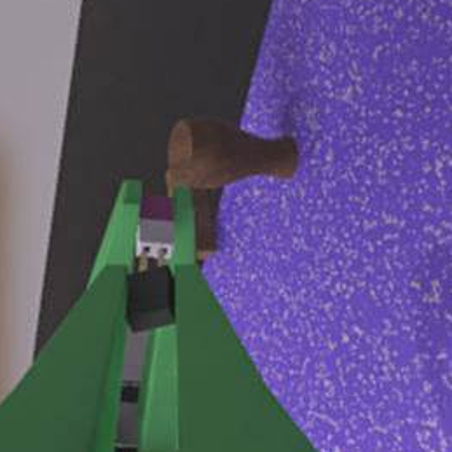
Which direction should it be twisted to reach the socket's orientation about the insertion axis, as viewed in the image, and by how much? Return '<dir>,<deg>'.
clockwise,26
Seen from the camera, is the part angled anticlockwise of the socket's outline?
Yes
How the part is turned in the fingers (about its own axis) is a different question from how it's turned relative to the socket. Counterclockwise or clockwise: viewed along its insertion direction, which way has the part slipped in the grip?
It has slipped counterclockwise in the grip.
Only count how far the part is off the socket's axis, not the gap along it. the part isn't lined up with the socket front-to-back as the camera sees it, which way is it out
forward, toward the camera
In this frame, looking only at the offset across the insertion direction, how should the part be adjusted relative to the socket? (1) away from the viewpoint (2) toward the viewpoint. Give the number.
1
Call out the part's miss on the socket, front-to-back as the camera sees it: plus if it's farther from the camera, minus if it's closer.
-7.5 mm
